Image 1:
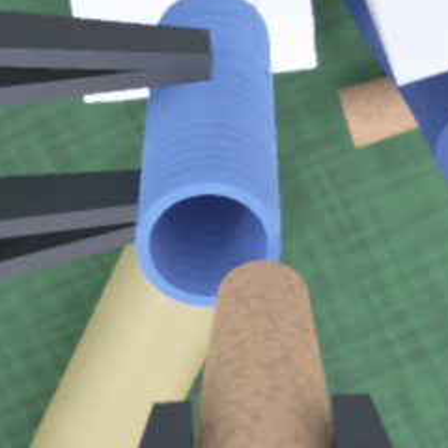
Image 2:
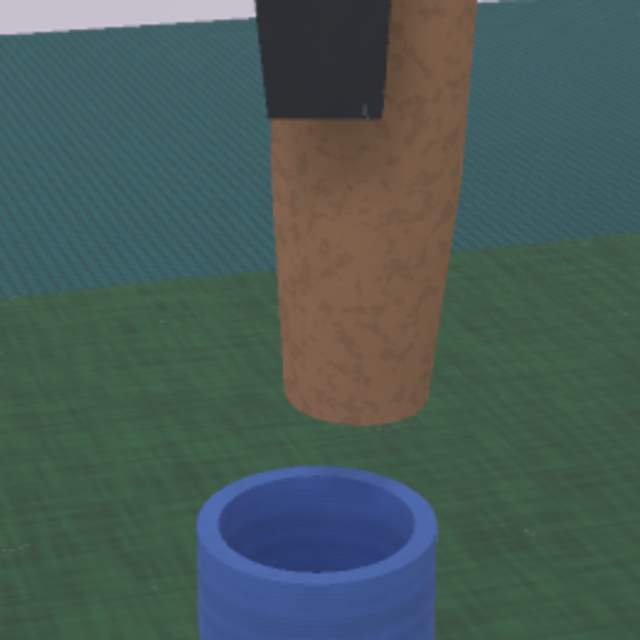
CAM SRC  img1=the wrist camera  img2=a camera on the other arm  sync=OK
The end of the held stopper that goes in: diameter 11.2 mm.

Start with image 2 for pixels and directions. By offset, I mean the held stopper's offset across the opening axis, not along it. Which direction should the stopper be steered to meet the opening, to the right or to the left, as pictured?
It should be steered to the left.

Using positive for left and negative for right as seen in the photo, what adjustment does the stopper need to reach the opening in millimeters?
+2 mm

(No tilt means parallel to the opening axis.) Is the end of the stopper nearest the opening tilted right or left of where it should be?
left

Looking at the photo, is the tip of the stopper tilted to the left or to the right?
To the left.

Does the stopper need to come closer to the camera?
Yes.

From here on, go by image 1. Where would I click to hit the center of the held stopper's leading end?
(262, 298)

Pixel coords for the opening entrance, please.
(208, 245)

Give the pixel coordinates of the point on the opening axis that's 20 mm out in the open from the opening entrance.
(206, 372)

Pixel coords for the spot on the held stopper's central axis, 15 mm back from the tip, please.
(264, 403)

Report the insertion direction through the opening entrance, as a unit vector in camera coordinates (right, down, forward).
[-0.02, -0.38, 0.93]

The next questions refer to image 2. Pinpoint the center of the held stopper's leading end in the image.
(356, 391)

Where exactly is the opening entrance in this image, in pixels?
(316, 522)

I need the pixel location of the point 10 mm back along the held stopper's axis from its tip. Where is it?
(363, 240)

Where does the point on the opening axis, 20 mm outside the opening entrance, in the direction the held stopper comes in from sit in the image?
(316, 210)

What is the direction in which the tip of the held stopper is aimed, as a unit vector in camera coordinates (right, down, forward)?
[-0.04, 0.93, 0.36]

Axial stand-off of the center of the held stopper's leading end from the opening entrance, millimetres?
6 mm

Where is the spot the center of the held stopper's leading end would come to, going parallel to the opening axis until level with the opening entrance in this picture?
(355, 482)

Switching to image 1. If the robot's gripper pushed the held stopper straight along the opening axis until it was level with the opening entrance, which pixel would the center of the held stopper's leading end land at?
(261, 261)

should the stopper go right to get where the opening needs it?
no

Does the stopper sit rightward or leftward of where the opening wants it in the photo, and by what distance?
Rightward, 5 mm
